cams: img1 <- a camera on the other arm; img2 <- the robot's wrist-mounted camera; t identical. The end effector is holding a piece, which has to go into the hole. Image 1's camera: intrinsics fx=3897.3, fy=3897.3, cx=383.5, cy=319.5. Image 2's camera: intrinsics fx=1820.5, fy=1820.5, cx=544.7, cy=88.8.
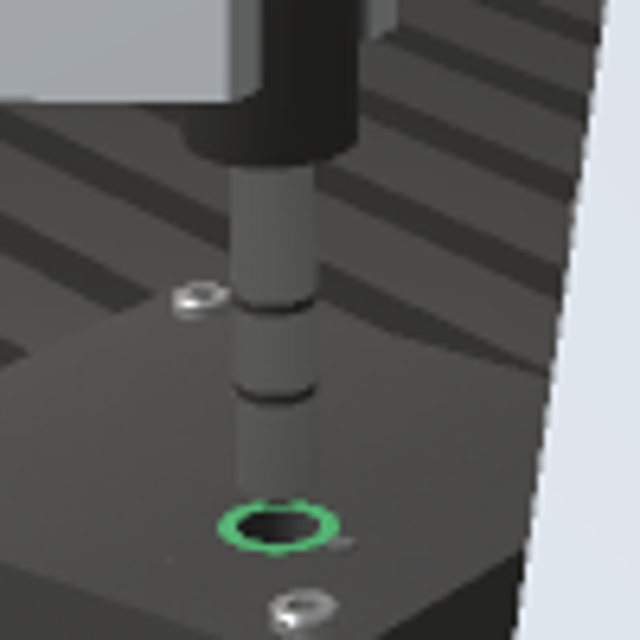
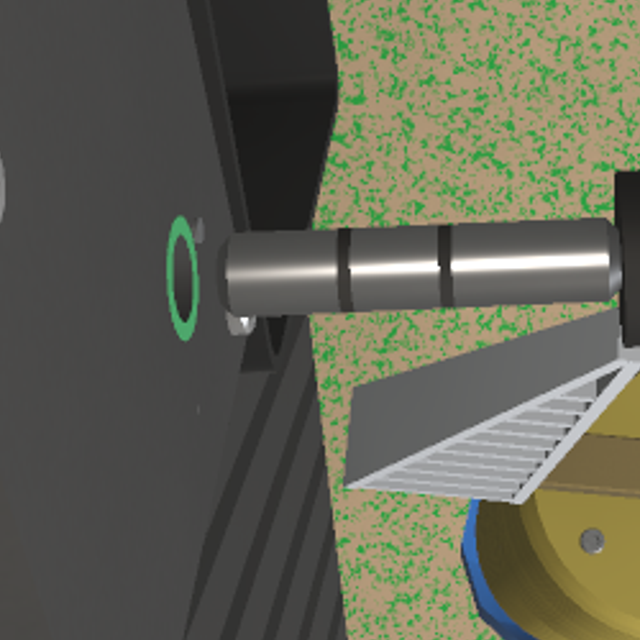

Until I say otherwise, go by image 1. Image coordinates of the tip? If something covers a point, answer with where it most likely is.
(278, 492)

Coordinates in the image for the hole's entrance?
(279, 526)

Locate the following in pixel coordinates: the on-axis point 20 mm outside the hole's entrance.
(276, 288)

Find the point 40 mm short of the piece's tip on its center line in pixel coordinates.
(267, 8)

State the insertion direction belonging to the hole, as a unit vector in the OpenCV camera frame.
[0.00, 0.93, 0.38]

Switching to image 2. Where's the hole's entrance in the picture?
(182, 278)

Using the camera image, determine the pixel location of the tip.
(221, 275)

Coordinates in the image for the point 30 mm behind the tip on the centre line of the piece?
(619, 258)

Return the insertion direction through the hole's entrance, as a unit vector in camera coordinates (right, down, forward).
[-1.00, 0.07, 0.04]

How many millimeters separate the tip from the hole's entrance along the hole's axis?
3.0 mm

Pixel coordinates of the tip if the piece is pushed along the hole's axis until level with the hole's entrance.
(182, 278)

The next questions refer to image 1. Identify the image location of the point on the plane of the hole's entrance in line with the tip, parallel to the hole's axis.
(279, 526)

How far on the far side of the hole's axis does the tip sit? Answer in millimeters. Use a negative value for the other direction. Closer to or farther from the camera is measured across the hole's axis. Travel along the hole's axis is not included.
0.0

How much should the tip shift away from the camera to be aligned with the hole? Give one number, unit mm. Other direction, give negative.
0.0

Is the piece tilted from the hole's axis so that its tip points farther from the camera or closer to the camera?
Farther

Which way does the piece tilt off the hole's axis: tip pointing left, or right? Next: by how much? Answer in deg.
Right, 1 deg

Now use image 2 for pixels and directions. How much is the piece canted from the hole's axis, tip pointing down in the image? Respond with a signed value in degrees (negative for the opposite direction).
-1
